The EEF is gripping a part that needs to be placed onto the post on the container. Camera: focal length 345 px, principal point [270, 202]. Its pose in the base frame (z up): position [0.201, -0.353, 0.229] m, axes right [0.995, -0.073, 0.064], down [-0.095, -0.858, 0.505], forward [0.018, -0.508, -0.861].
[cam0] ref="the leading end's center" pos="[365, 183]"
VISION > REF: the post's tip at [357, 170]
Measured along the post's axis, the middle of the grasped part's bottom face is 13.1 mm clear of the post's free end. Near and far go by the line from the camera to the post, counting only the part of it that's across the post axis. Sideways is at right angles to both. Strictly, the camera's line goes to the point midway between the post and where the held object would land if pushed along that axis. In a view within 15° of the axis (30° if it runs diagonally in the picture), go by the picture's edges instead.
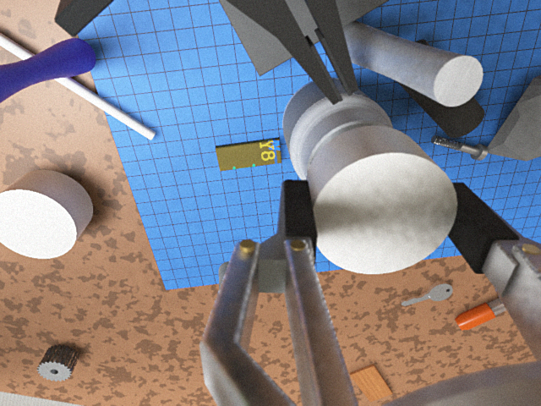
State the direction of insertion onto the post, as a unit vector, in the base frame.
[0.00, 0.00, -1.00]
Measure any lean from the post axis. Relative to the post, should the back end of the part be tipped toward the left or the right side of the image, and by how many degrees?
Toward the right side, 4 degrees
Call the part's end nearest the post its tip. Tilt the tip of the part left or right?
Left
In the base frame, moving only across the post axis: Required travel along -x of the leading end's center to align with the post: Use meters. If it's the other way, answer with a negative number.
0.0000
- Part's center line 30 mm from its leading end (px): [382, 219]
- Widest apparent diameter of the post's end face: 101 px
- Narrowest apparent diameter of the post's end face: 84 px
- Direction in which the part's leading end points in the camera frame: [0.02, -0.51, 0.86]
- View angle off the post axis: 31 deg
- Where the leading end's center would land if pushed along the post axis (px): [357, 171]
